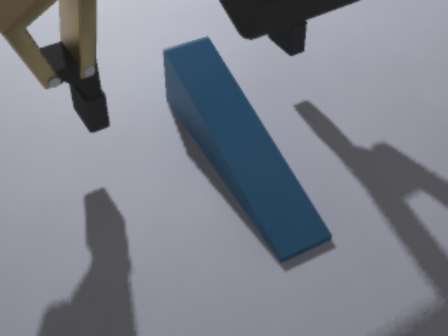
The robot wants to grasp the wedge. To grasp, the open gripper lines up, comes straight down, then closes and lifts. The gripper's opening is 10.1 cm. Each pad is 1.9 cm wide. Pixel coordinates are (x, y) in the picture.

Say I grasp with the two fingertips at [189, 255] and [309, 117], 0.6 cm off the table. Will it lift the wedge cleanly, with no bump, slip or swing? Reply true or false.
true
